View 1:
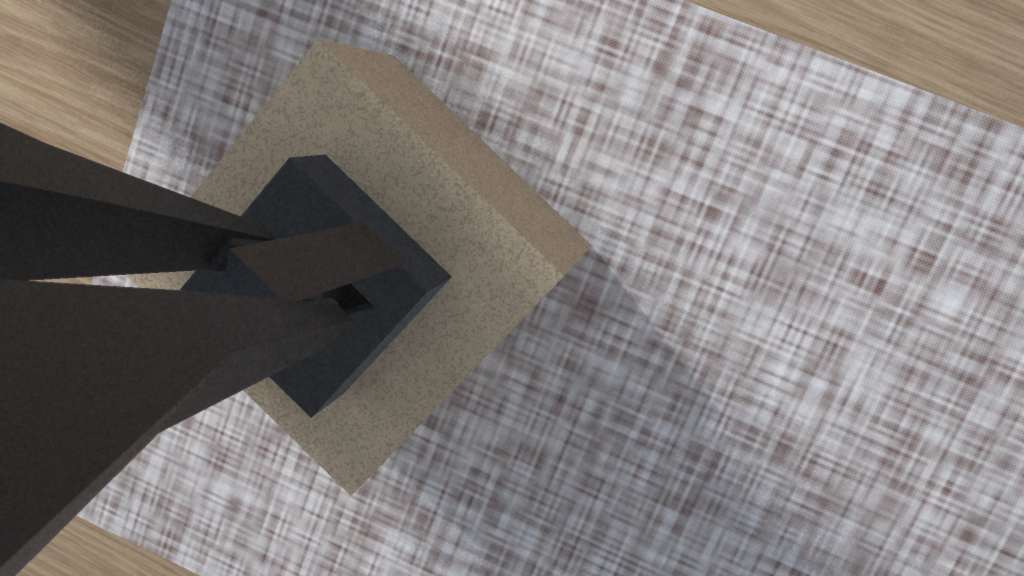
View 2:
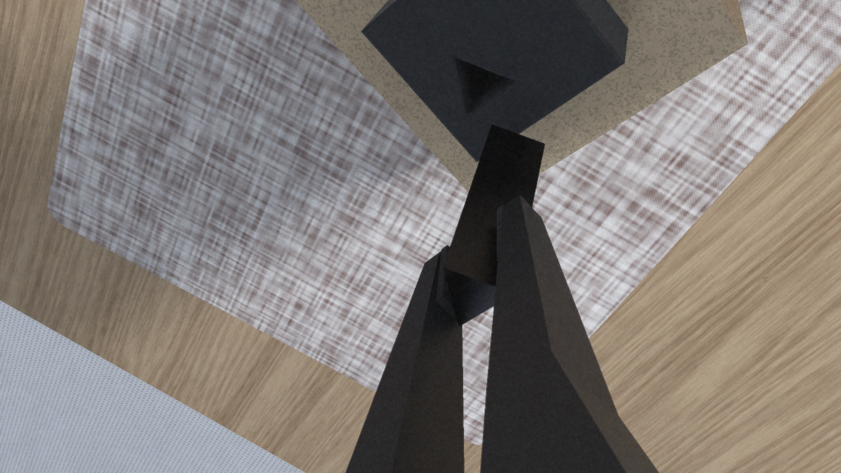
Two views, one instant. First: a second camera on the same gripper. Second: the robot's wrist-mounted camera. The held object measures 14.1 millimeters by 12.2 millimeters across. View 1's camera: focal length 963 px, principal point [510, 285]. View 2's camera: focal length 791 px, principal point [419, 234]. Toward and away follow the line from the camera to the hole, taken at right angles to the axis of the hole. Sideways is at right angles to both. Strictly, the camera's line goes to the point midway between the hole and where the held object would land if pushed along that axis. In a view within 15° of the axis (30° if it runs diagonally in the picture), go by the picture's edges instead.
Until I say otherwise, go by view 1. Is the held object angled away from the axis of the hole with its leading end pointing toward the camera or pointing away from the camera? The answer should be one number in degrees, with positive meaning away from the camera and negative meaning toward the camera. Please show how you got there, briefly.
If it were straight, the held object would be seen about 21° from end-on
It's seen about 22° from end-on
Its rear end leans 22 - 21 = 1° away from the camera, so its leading end points toward the camera
Answer: -1
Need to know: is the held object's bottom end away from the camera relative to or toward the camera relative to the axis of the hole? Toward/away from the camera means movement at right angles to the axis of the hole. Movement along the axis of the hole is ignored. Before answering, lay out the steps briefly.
View 1: leading end at [374, 255], hole at [338, 297]
View 2: leading end at [512, 147], hole at [477, 85]
Let g be the gap along the axis, d the offset away from view 1's camera, and s the offset downward in view 1
s ≈ -5.8 mm
In view 1 it looks -11.7 mm out along the axis: 0.4 g + 0.92 d + 0.03 s = -11.7
In view 2 it looks 10.1 mm out along the axis: 0.44 g - 0.68 d + 0.58 s = 10.1
Solving: g = 6.7 mm, d = -15.5 mm
Answer: toward
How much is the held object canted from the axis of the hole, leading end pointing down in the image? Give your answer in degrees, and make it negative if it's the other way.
2
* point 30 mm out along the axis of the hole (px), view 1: [287, 322]
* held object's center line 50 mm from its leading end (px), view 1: [276, 284]
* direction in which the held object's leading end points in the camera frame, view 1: [0.22, -0.14, 0.97]
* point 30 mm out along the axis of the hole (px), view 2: [451, 141]
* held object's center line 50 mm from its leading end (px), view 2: [481, 260]
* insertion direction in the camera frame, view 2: [0.25, -0.56, 0.79]
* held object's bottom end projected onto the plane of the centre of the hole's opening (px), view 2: [516, 135]
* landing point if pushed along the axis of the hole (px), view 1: [383, 251]
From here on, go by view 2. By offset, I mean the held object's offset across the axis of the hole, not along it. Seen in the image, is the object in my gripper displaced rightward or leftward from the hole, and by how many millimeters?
Rightward, 13.8 mm
